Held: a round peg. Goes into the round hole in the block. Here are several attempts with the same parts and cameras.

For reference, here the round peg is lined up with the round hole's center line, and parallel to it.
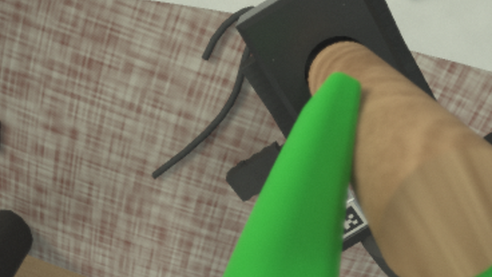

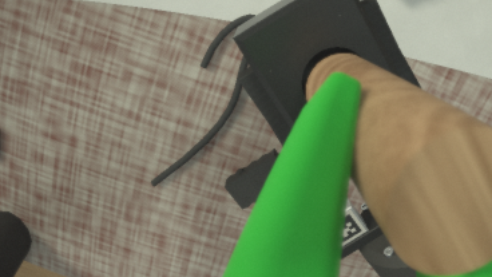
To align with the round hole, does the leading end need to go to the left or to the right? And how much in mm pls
0.0 mm

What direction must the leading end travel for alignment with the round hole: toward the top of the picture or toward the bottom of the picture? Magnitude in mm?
0.0 mm
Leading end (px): [342, 90]
